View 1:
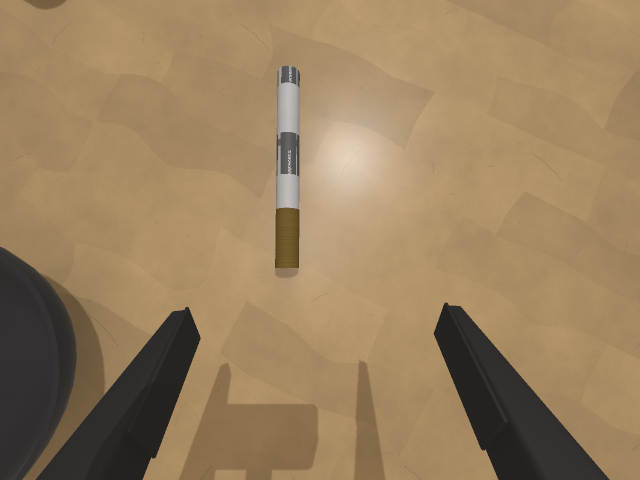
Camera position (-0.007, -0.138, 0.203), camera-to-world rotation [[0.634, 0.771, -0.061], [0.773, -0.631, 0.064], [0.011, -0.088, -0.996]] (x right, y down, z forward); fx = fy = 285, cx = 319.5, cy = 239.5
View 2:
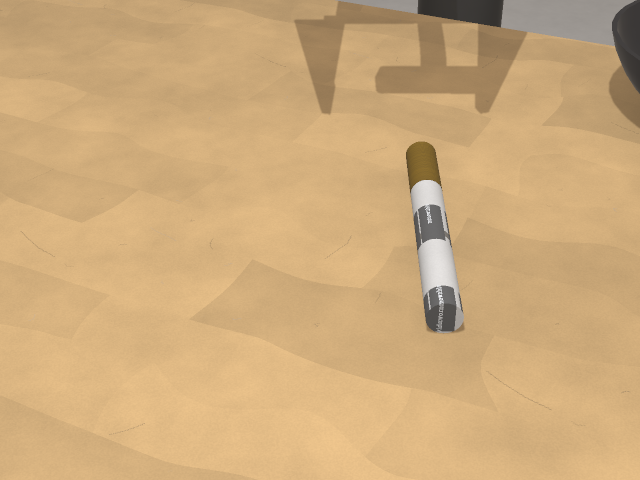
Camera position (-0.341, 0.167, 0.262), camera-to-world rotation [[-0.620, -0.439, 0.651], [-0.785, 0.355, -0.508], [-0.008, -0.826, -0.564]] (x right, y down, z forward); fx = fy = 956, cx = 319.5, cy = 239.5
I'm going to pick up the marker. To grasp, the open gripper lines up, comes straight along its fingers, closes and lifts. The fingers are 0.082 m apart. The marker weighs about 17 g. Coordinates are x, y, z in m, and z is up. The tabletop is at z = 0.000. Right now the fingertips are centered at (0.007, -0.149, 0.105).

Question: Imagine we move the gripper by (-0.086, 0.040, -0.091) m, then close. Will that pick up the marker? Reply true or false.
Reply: true

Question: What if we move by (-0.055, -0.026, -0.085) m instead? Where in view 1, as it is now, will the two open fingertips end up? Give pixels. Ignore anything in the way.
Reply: (166, 254) and (295, 252)

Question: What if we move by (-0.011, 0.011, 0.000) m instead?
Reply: (200, 277) and (440, 272)

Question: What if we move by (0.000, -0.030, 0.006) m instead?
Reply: (108, 390) and (375, 384)

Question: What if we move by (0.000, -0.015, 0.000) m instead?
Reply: (159, 351) and (405, 346)
